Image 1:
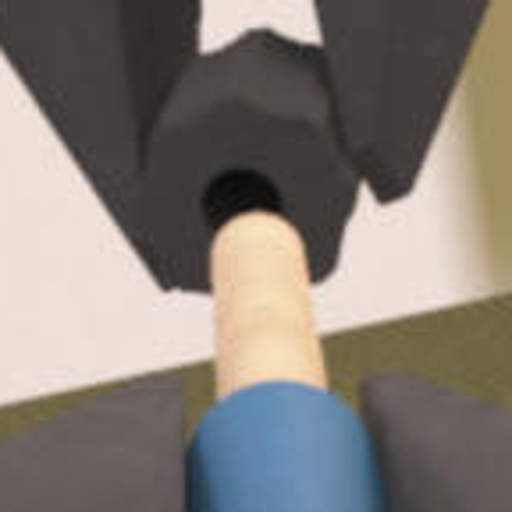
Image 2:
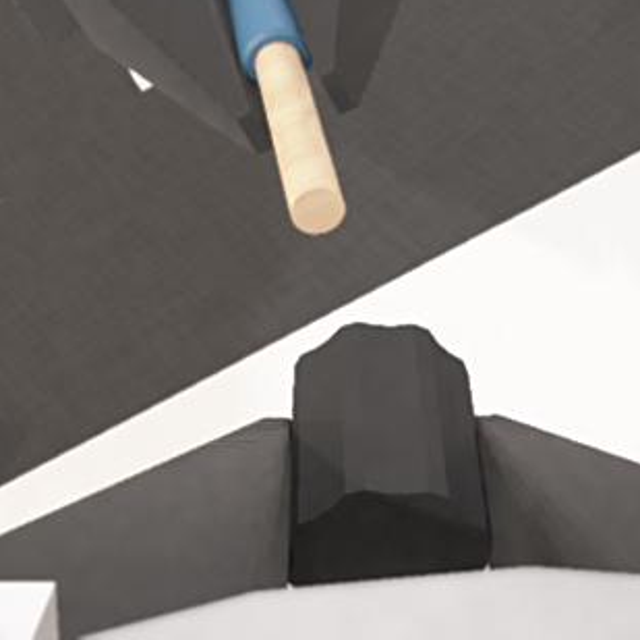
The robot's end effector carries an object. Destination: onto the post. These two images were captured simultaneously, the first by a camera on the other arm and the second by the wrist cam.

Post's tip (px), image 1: (257, 258)
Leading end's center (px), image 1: (242, 206)
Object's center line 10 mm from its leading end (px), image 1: (257, 162)
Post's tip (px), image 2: (317, 211)
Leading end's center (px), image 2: (379, 387)
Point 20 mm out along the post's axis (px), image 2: (352, 337)
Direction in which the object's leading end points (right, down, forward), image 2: [0.02, -0.52, 0.85]
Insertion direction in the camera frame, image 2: [-0.13, -0.51, 0.85]
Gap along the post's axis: 23 mm
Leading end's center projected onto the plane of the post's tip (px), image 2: (335, 233)
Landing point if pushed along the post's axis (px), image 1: (252, 314)

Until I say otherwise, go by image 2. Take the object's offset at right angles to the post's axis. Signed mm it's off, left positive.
-1 mm

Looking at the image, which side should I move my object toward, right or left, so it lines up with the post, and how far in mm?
Left, 1 mm

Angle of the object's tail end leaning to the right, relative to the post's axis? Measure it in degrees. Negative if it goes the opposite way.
-8

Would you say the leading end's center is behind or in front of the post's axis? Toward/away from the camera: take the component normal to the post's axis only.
Behind
